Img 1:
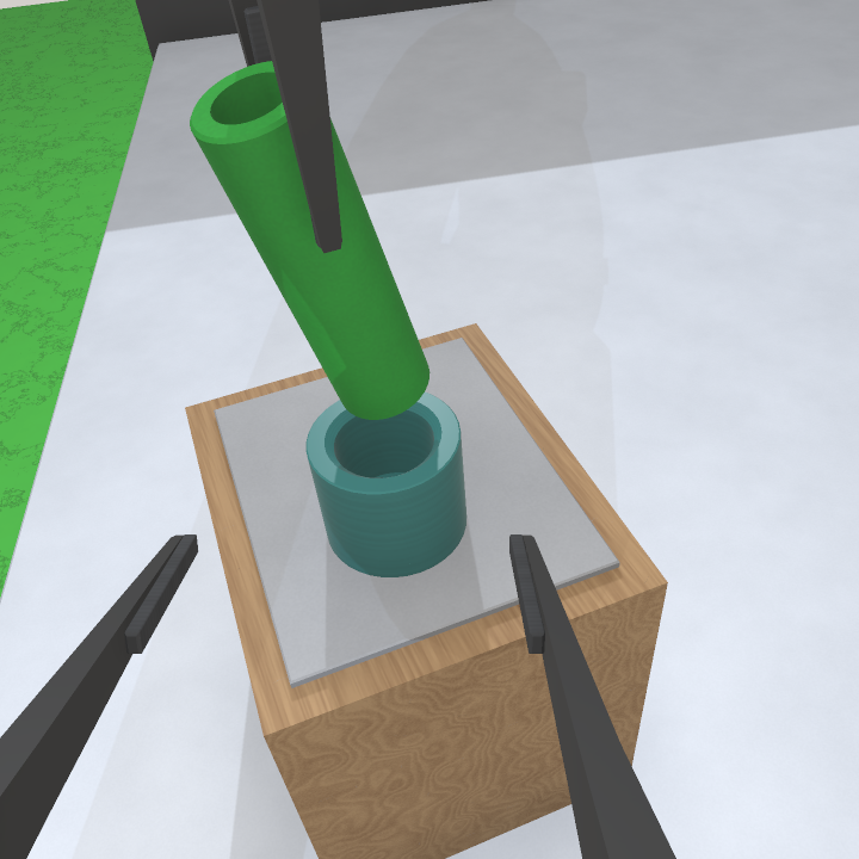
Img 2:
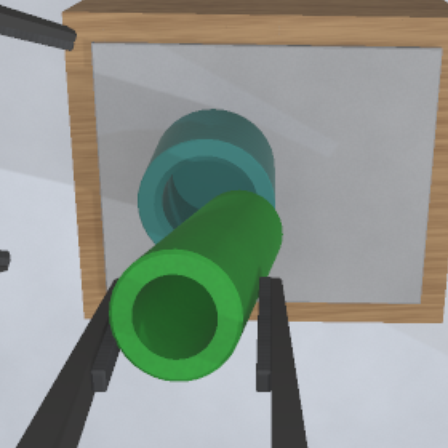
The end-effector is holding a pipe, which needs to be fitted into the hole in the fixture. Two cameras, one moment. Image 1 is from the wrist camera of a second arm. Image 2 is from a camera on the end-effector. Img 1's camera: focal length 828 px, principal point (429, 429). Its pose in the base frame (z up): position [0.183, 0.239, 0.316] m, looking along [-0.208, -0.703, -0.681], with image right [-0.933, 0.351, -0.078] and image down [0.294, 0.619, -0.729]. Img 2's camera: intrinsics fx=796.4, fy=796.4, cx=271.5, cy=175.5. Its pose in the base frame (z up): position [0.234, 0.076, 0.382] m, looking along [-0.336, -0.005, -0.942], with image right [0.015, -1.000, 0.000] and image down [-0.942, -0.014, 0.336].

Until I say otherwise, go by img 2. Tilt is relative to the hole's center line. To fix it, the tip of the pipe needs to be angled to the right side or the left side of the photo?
It needs to be angled to the left side.

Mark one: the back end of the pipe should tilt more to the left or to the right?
right

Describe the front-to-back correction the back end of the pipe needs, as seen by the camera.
Leaning away from the camera

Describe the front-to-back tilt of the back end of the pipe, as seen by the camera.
Leaning toward the camera

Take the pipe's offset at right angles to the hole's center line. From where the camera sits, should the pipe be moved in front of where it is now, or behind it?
in front

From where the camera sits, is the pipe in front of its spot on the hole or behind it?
behind
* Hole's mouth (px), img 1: (382, 435)
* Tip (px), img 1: (384, 381)
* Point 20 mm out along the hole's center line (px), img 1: (372, 372)
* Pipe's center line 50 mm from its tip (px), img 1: (310, 226)
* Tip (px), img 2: (239, 233)
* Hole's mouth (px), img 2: (206, 205)
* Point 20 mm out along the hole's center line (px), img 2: (200, 234)
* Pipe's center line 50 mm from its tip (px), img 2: (205, 277)
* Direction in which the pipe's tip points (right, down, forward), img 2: [0.10, -0.11, 0.99]
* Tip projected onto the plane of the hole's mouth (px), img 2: (240, 220)
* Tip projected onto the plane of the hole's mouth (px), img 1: (387, 407)

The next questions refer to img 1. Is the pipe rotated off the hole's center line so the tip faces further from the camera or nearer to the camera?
Further

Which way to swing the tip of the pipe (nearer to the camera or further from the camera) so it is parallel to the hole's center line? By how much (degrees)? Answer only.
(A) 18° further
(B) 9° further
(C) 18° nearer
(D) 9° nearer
D

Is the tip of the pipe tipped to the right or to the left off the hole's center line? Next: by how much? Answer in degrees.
Right, 11°
